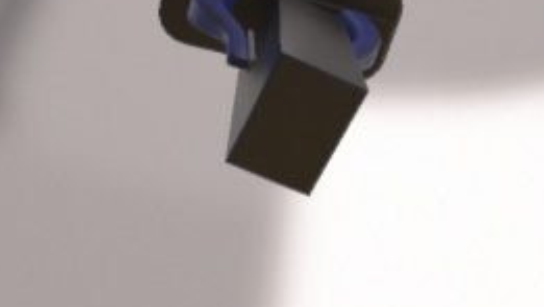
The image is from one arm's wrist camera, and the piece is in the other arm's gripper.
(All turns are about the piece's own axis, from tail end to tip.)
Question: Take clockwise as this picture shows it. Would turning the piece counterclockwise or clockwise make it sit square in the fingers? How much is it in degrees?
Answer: 9.7° counterclockwise

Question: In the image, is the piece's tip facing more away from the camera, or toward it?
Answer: Toward
